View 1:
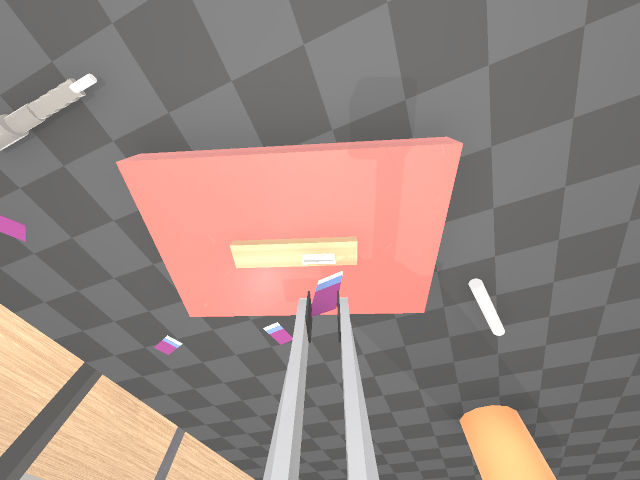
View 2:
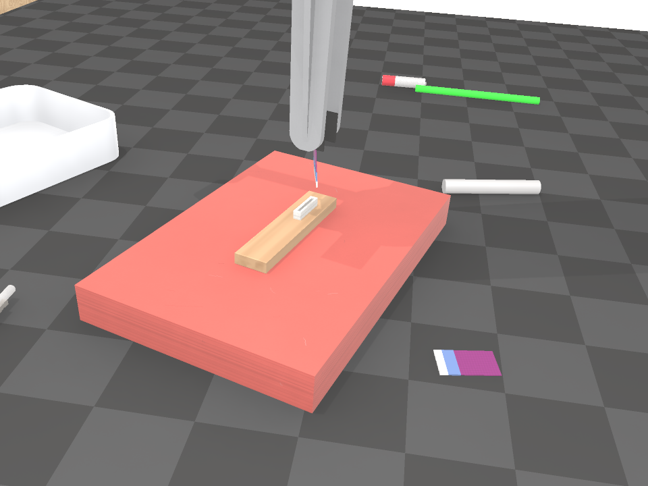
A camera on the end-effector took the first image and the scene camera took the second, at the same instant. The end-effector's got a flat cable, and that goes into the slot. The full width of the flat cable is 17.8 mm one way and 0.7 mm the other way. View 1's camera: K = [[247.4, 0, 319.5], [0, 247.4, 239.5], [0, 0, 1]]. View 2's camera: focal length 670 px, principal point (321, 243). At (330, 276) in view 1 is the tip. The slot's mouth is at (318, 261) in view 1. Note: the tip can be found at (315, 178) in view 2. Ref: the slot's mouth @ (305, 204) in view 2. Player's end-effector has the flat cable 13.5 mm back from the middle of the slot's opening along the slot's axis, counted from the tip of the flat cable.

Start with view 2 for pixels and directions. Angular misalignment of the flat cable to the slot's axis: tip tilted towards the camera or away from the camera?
away

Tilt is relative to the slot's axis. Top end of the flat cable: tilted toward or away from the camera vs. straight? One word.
toward

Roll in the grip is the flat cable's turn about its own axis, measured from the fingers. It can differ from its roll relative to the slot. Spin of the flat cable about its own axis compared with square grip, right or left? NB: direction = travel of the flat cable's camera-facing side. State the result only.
right

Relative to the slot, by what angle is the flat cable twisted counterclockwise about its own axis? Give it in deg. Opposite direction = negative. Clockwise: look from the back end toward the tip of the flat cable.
31

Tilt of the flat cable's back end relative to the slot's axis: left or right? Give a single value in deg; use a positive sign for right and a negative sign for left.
-4

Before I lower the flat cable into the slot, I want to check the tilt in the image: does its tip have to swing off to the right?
No

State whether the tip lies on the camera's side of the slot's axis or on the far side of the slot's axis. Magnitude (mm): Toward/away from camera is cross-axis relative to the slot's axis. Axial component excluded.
far side, 6.1 mm

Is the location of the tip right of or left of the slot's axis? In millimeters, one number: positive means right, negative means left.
4.9

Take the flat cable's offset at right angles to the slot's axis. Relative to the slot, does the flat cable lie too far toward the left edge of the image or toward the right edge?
It lies too far toward the right edge.
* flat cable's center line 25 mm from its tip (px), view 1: (323, 306)
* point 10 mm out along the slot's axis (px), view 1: (318, 270)
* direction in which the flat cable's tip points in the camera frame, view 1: [0.19, -0.52, 0.83]
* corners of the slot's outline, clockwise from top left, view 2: (297, 210), (311, 197), (314, 198), (299, 210)
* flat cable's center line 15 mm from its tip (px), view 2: (315, 156)
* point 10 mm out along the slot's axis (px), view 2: (306, 188)
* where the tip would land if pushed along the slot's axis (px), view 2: (314, 199)
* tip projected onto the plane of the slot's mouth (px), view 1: (330, 262)

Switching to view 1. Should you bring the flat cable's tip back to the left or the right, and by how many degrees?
The left, 9°
